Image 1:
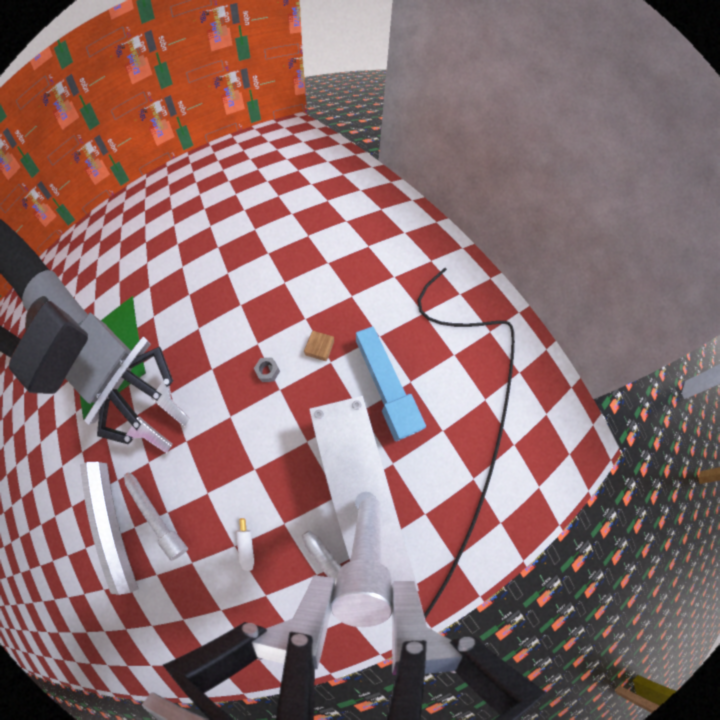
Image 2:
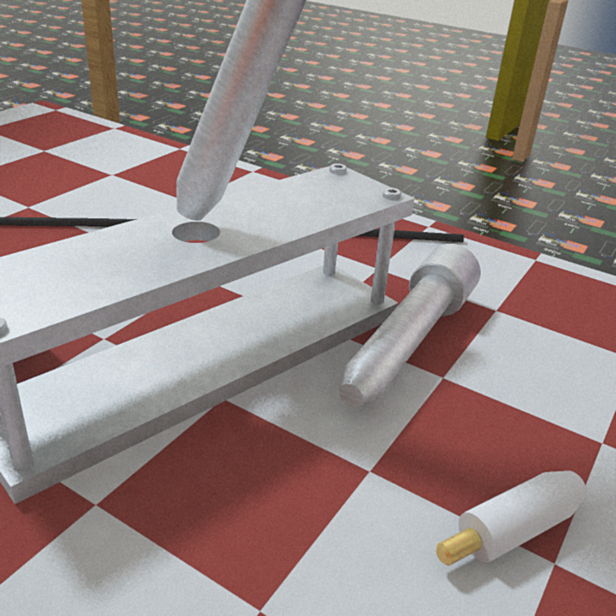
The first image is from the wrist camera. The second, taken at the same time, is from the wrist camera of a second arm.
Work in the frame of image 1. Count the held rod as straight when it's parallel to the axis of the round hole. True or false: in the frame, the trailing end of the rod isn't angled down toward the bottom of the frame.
False

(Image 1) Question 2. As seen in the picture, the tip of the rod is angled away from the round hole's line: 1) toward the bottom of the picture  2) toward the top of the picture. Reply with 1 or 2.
2

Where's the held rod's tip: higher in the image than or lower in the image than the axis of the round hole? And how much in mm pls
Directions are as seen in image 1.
0.8 mm higher

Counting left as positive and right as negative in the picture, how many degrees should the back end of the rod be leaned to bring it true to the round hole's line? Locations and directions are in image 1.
-6°
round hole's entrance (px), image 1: (365, 502)
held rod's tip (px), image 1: (371, 501)
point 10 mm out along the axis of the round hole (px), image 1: (366, 504)
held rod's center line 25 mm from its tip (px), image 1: (369, 522)
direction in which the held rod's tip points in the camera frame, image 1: [0.07, 0.01, 1.00]
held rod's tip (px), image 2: (189, 213)
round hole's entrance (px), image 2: (196, 231)
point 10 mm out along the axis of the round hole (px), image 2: (195, 200)
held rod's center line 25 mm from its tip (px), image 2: (221, 135)
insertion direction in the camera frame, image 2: [-0.06, 0.84, 0.54]
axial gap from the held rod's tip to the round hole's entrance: 4.7 mm
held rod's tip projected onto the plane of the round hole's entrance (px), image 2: (190, 228)
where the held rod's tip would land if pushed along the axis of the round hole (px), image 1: (370, 500)
